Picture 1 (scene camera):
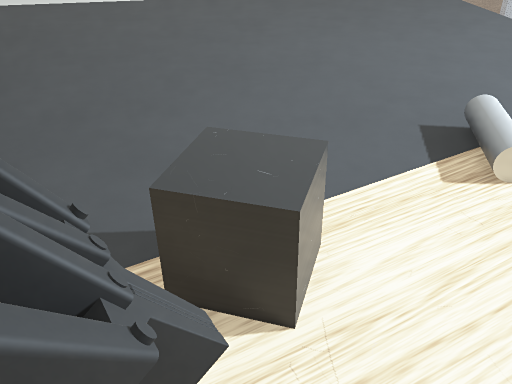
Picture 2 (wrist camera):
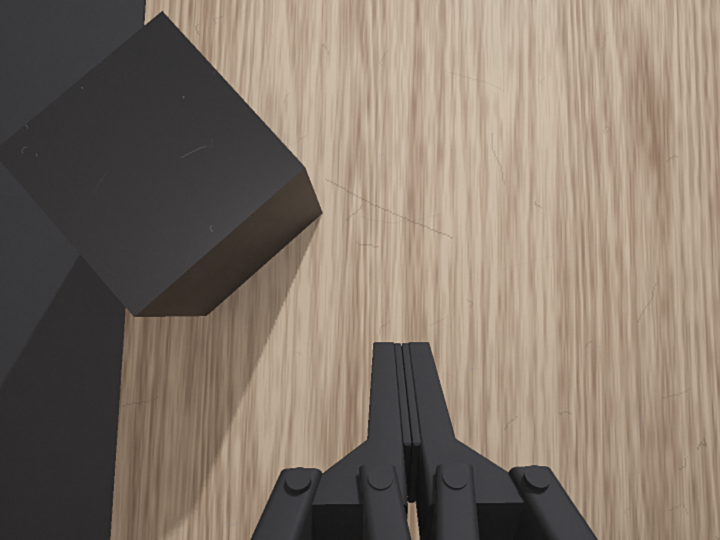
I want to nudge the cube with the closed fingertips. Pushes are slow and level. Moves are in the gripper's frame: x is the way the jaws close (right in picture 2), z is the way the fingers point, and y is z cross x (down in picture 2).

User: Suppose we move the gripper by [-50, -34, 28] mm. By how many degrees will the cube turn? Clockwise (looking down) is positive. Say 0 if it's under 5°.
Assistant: 0

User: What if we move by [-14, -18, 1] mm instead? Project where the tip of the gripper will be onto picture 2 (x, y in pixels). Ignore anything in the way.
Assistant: [347, 318]

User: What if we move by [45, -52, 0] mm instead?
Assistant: [627, 193]

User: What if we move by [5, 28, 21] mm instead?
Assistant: [407, 386]

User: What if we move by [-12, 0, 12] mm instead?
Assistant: [355, 342]

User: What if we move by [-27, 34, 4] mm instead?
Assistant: [308, 442]
